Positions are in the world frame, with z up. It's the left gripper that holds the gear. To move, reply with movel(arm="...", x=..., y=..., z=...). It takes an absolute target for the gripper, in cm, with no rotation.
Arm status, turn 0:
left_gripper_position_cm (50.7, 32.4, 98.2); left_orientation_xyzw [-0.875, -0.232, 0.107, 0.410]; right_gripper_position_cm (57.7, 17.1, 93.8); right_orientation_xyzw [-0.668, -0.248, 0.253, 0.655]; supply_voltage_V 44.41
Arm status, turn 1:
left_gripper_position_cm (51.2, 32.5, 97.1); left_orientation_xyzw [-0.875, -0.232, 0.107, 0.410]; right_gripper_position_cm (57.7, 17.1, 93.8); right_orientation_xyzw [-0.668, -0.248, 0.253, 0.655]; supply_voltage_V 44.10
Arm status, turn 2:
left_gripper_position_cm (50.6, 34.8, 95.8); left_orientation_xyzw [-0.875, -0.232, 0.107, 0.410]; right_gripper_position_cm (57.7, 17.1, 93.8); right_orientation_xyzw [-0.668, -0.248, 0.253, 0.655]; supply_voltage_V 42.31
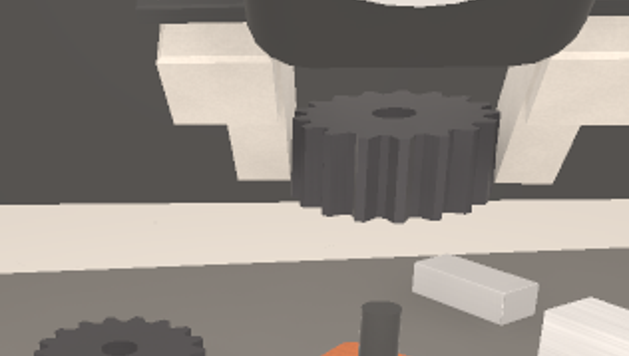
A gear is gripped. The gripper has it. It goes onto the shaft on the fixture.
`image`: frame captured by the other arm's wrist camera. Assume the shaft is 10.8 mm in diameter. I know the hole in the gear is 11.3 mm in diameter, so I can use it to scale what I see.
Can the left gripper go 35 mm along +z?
movel(arm="left", x=50.6, y=34.8, z=99.3)
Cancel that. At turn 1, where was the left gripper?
(51.2, 32.5, 97.1)
